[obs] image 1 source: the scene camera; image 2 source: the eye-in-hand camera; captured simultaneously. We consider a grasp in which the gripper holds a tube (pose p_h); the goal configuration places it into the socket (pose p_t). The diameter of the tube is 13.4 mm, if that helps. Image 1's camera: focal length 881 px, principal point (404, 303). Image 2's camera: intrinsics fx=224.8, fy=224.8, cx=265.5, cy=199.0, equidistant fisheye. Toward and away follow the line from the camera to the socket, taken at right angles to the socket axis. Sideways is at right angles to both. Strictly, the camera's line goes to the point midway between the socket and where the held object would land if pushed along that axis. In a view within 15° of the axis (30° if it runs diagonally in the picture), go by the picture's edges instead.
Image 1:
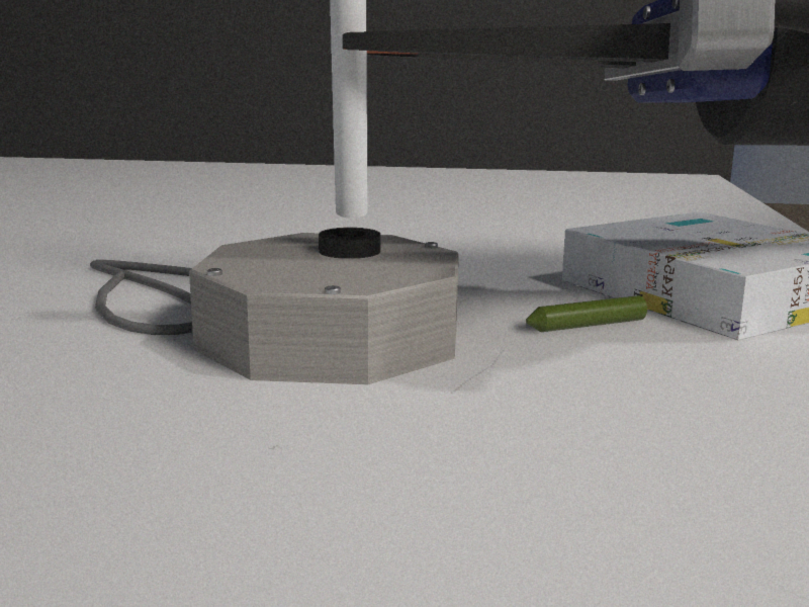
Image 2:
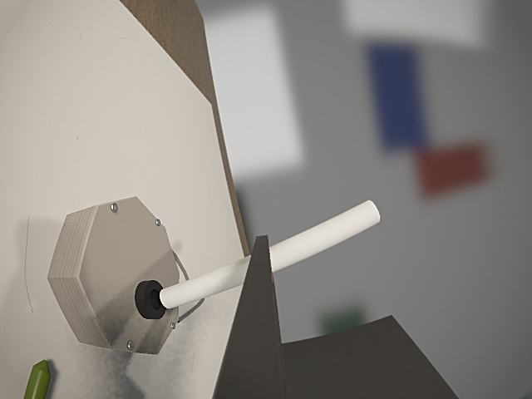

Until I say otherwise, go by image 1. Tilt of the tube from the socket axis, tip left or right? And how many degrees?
1° right
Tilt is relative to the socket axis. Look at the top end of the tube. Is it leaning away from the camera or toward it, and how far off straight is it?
Toward the camera, 14 degrees
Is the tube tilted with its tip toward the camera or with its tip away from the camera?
It's tilted 14° with its tip away from the camera.
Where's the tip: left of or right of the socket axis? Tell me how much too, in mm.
1 mm right
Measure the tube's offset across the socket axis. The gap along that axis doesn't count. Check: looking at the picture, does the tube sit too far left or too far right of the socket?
Too far right
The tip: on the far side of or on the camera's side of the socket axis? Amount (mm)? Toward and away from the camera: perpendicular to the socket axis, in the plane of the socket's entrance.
1 mm to the camera's side
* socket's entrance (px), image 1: (349, 233)
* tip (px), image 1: (351, 211)
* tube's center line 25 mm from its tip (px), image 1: (350, 155)
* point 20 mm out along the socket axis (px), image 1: (349, 186)
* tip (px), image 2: (166, 298)
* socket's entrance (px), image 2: (156, 299)
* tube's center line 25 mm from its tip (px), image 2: (197, 288)
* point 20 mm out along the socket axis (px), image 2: (181, 298)
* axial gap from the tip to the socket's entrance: 10 mm
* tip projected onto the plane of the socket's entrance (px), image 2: (154, 299)
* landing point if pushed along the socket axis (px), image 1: (351, 233)
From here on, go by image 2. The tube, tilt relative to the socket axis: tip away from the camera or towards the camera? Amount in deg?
8° away
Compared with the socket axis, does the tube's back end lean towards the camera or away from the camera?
towards
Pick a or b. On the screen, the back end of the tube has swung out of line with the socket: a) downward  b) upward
b
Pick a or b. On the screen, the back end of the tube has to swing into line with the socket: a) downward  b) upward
a
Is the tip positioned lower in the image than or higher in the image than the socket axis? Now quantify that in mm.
0 mm
